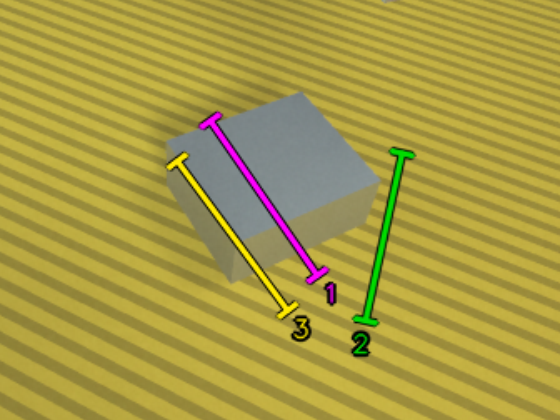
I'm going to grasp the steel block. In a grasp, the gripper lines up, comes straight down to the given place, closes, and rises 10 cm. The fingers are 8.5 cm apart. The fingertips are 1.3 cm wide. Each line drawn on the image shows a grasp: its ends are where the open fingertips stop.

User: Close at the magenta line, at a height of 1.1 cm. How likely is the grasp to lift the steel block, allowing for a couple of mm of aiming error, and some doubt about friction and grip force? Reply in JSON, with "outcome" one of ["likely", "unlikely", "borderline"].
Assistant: {"outcome": "likely"}
